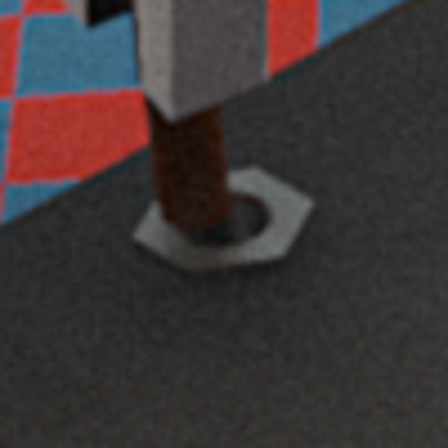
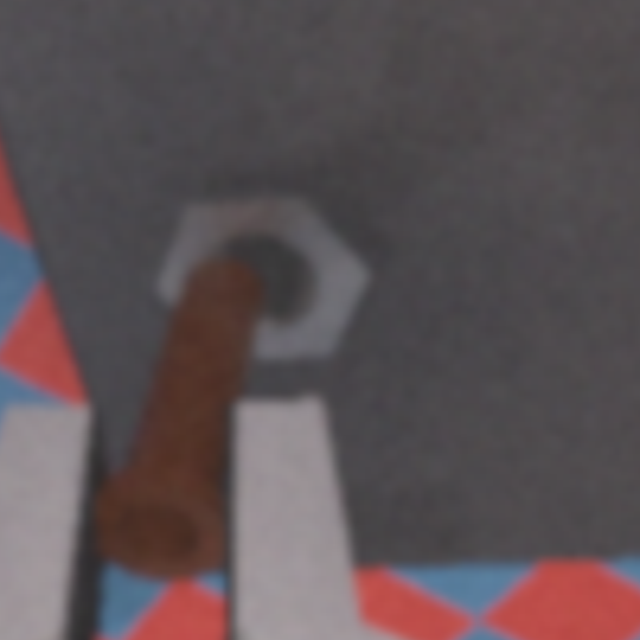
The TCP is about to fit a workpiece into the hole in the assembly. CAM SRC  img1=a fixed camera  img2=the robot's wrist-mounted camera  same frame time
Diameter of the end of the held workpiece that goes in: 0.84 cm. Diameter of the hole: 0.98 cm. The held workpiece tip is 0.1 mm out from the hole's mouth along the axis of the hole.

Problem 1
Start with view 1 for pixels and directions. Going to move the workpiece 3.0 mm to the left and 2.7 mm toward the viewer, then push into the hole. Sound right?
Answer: No. That move goes the wrong way. Shift the workpiece 3.0 mm to the right and 2.7 mm toward the viewer. Then push it straight in.

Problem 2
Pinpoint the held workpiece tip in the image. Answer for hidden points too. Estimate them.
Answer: (195, 208)

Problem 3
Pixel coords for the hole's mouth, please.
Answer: (223, 219)

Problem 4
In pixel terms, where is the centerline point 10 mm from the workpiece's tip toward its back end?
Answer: (185, 135)

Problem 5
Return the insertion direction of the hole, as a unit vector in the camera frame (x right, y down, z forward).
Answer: [0.13, 0.81, 0.58]

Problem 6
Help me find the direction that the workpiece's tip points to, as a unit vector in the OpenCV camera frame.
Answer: [0.13, 0.81, 0.58]

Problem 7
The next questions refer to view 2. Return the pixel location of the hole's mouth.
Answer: (261, 282)

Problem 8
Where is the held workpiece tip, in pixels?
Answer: (223, 294)

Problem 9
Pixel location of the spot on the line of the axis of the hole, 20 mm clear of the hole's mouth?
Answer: (229, 416)

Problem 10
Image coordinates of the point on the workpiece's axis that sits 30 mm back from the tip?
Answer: (165, 507)

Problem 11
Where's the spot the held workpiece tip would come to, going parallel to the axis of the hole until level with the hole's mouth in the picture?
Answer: (223, 293)

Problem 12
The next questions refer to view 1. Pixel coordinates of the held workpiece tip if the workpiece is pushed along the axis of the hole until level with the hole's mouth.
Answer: (195, 209)

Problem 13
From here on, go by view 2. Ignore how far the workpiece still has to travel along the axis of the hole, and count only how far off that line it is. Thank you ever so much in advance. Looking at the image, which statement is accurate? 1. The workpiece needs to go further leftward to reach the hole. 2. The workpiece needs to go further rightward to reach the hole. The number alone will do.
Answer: 2

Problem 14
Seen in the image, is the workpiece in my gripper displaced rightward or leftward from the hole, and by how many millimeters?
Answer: Leftward, 3.3 mm
